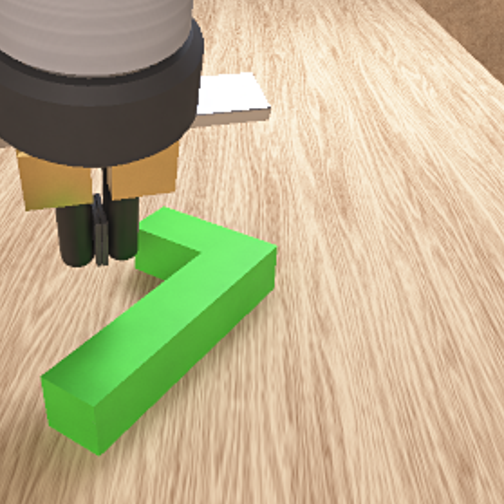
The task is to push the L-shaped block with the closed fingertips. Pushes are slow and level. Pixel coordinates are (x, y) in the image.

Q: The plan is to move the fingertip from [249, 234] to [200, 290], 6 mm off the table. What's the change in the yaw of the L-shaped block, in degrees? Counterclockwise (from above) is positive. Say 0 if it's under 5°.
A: 0
